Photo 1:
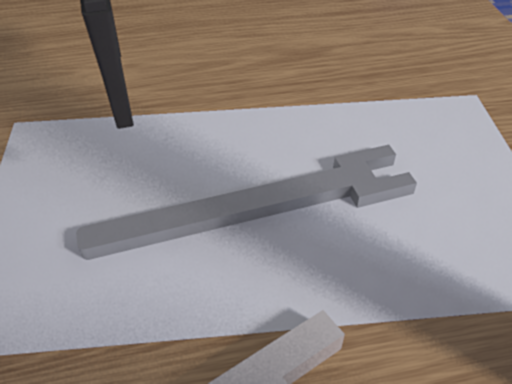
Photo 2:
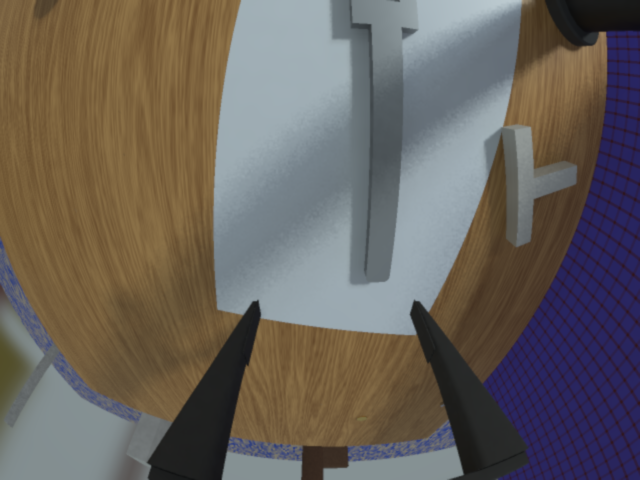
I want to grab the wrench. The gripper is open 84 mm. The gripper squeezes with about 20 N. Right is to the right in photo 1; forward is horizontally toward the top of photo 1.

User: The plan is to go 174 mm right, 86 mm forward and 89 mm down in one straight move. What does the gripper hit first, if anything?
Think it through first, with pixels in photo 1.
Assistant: Path of the gripper's tip: (119, 89) to (335, 111)
Height above the table: 111 mm to 23 mm
Nothing is in the way.
Answer: Nothing
